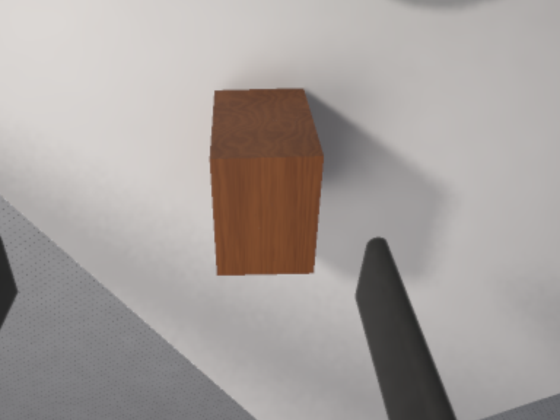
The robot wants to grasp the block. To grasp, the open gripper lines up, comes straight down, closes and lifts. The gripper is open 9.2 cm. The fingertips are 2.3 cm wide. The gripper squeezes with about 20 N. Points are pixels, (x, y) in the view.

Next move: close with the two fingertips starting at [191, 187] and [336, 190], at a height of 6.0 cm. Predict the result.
It's held firmly, and lifts cleanly.
